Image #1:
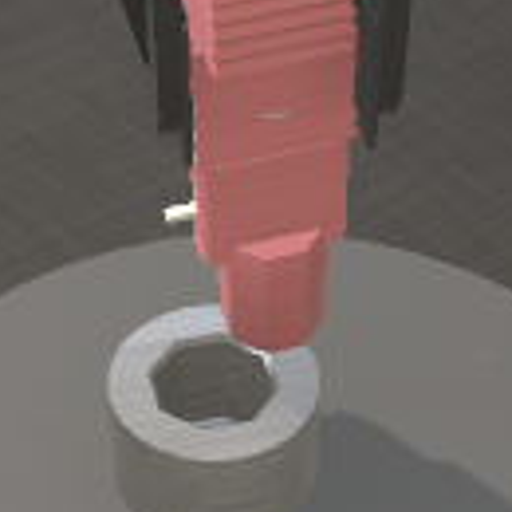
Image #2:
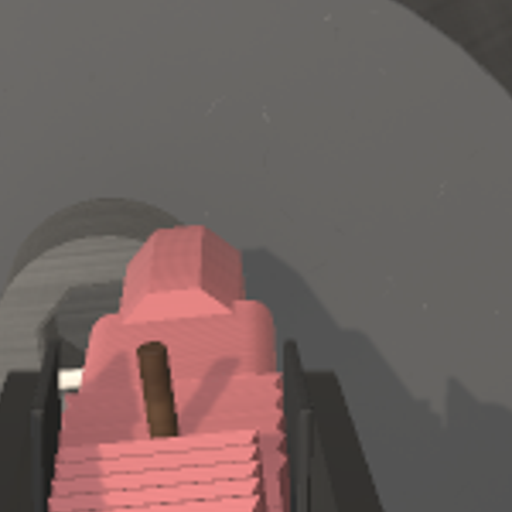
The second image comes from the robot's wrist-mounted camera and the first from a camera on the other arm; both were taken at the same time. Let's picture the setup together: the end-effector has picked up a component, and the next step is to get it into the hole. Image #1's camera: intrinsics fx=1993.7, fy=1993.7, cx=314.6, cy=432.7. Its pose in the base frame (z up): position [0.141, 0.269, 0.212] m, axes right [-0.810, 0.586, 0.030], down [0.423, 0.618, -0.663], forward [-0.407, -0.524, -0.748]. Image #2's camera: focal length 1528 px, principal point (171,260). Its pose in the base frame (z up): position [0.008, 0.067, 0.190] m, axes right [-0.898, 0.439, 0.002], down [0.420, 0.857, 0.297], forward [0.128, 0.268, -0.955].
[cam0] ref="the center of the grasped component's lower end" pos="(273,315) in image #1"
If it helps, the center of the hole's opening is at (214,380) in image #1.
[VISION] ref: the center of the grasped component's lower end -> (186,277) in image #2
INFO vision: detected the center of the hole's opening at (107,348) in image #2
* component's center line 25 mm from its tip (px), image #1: (270,185)
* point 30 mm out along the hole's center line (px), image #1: (212,208)
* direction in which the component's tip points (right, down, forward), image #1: [0.00, 0.59, 0.80]
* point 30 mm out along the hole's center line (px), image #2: (96,455)
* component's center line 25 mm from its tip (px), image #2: (179,373)
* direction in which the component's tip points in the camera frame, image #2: [0.04, -0.37, 0.93]
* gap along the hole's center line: 1 mm
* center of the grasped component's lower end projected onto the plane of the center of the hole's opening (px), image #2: (186,273)
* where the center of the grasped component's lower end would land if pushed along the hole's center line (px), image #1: (273,322)

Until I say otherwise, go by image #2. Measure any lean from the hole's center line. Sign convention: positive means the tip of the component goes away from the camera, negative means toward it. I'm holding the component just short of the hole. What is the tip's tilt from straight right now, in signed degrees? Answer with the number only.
-5

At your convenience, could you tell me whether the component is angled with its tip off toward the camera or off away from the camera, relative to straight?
Toward

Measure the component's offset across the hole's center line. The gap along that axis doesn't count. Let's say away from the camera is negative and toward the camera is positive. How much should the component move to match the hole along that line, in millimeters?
-10 mm

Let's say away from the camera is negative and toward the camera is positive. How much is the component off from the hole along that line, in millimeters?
+10 mm

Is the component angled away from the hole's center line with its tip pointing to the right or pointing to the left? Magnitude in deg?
2° right

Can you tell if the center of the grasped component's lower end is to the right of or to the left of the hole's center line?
right

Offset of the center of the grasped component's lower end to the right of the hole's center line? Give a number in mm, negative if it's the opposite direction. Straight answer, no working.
+9

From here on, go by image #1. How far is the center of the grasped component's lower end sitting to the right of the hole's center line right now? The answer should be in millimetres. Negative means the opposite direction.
+8

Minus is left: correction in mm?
-8 mm

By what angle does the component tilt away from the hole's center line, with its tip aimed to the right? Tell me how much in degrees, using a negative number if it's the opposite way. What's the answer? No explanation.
+2
